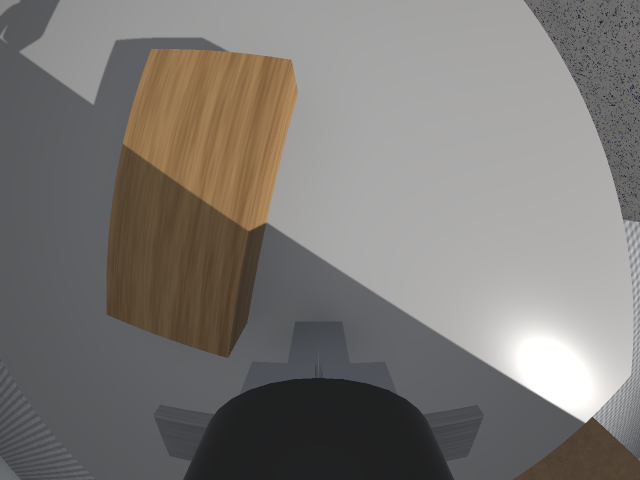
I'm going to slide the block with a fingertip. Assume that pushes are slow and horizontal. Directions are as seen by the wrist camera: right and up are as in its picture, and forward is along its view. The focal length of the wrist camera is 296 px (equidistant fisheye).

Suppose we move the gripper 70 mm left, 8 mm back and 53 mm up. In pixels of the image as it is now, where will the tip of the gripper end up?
(168, 229)

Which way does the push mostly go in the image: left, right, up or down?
left

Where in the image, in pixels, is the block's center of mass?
(194, 197)

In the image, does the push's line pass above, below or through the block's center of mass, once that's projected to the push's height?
Below it

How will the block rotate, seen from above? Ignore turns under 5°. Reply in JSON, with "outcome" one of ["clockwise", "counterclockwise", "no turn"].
{"outcome": "clockwise"}

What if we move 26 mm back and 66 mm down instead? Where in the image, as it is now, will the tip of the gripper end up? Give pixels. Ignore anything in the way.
(318, 479)
